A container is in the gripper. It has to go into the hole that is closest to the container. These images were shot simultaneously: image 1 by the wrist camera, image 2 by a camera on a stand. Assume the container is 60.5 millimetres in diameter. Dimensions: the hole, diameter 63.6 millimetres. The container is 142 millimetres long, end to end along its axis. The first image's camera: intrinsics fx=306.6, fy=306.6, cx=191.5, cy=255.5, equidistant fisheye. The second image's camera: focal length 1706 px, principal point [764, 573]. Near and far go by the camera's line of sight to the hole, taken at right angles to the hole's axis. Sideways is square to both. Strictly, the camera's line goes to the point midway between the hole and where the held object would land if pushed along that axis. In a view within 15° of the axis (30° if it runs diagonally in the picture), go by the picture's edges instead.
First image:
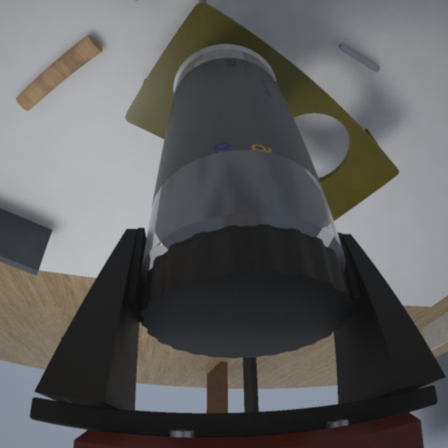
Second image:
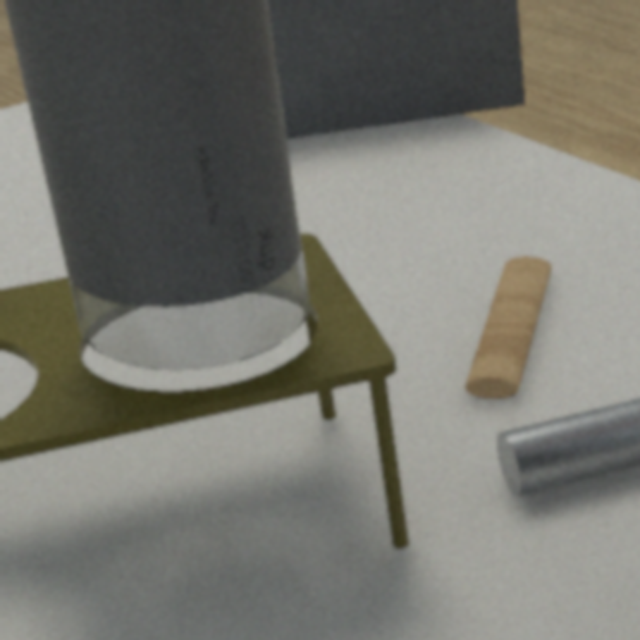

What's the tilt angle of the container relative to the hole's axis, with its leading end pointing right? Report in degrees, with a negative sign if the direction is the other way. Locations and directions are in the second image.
-1
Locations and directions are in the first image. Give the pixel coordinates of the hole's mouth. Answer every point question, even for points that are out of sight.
[225, 92]
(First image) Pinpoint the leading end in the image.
[226, 95]
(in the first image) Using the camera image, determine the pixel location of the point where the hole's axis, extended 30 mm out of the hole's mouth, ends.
[229, 115]
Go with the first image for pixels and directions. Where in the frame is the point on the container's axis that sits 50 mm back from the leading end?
[231, 138]
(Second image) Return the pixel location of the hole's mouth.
[200, 332]
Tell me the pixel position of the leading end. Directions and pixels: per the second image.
[197, 320]
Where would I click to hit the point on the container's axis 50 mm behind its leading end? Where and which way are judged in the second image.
[165, 146]
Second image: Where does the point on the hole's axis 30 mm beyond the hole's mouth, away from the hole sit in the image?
[179, 231]
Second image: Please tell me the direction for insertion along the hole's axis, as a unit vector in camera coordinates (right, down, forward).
[-0.01, 0.81, 0.59]
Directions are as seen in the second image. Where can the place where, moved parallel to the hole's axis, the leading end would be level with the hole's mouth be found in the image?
[200, 332]
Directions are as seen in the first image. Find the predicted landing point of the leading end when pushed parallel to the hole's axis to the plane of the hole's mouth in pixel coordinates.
[225, 92]
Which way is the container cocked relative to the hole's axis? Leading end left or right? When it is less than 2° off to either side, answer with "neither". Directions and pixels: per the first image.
neither
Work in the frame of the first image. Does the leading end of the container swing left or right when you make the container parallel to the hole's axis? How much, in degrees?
left, 1°
